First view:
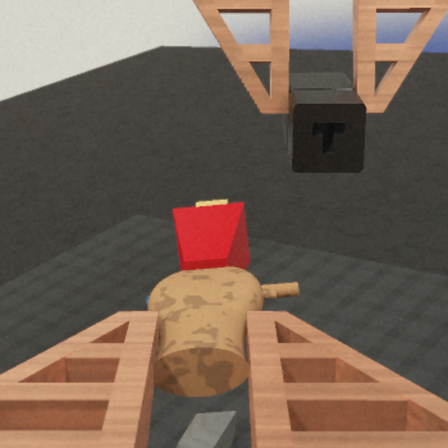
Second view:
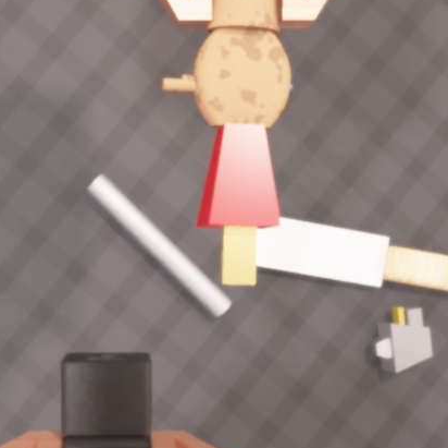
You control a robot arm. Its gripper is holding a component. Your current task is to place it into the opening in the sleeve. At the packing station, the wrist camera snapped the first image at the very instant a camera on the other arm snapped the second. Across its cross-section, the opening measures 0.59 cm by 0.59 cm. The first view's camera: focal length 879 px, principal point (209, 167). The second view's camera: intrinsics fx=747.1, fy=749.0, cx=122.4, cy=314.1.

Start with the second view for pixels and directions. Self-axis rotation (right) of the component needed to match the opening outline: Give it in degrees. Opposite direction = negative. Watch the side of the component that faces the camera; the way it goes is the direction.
-6.1

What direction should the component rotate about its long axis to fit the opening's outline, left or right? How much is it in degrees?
left, 6.1 deg

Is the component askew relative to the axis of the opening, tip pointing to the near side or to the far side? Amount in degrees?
0.0 deg

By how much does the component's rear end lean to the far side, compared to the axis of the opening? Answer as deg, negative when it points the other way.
0.0

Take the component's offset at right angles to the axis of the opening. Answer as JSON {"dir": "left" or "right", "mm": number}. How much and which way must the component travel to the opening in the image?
{"dir": "left", "mm": 19.6}

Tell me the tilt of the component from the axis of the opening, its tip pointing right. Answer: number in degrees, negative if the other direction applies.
-1.5

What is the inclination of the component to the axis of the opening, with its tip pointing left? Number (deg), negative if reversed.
1.5

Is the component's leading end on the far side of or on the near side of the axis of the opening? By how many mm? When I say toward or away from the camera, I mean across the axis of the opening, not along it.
far side, 11.6 mm
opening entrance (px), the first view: (328, 138)
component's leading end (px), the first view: (213, 214)
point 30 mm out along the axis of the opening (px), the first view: (353, 197)
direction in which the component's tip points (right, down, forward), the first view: [0.04, -0.31, 0.95]
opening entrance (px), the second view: (107, 357)
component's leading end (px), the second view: (234, 284)
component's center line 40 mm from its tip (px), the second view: (243, 30)
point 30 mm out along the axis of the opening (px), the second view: (106, 152)
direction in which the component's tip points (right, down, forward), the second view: [-0.03, 1.00, 0.06]
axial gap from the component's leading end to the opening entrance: 10.7 mm
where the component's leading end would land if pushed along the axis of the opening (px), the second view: (234, 350)
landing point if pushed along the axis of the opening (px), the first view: (214, 193)

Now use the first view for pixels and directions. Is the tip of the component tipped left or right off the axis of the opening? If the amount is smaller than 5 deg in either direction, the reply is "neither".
neither

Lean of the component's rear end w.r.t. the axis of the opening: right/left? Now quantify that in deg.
left, 1.4 deg
